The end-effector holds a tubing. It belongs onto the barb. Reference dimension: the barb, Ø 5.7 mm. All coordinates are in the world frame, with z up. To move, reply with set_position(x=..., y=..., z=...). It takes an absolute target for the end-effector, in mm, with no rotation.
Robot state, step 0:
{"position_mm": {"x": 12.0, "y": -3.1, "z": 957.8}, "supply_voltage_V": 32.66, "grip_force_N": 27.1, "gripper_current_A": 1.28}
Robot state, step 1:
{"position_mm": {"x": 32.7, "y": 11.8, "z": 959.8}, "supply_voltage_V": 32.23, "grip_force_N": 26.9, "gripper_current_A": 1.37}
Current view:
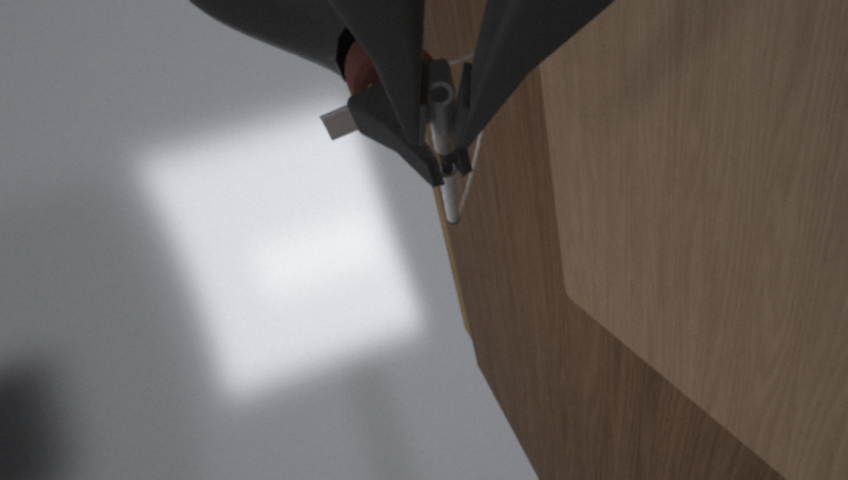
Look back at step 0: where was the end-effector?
{"x": 12.0, "y": -3.1, "z": 957.8}
